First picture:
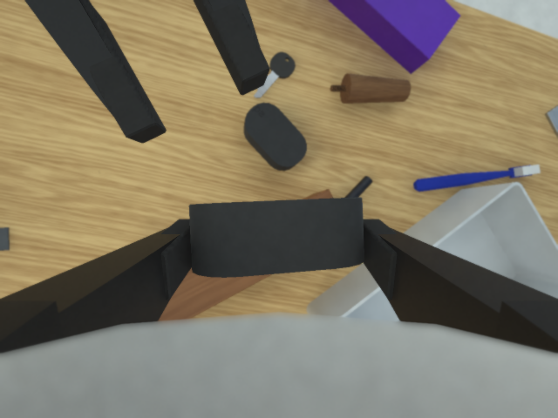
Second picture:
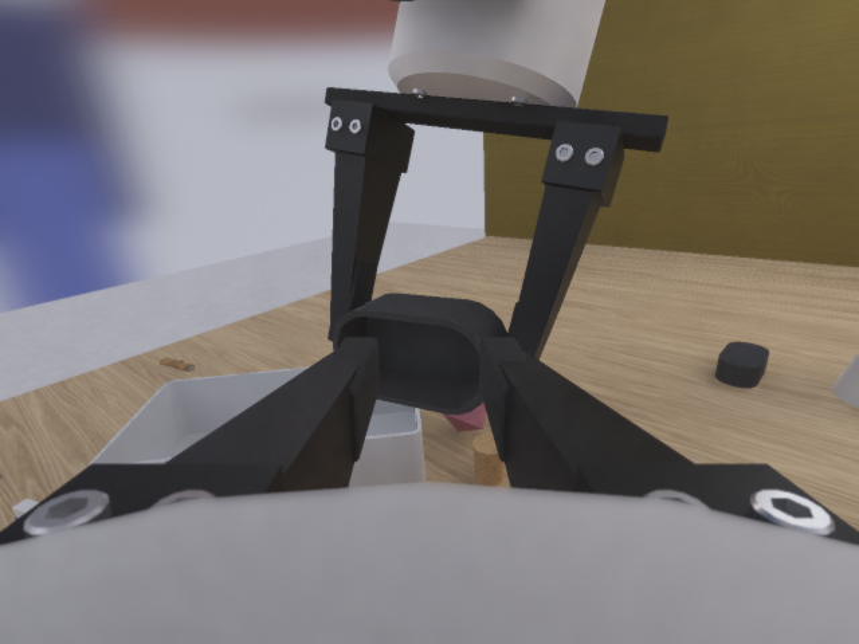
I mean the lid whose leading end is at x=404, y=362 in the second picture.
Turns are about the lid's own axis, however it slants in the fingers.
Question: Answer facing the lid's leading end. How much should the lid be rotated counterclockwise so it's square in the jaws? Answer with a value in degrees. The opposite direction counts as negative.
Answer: -9.8
